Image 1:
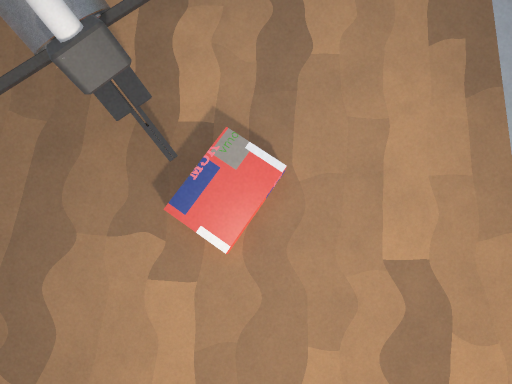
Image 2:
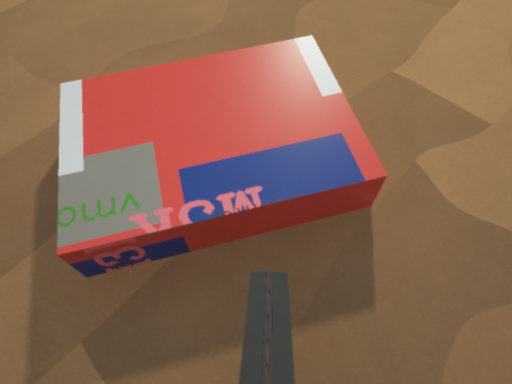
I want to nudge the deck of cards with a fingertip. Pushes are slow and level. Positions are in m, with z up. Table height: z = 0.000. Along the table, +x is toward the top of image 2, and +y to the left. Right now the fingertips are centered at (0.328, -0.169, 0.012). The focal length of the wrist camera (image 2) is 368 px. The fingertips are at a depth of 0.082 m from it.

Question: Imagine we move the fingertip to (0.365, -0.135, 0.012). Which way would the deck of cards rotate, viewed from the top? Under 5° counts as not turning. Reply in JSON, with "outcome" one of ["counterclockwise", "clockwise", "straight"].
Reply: {"outcome": "clockwise"}
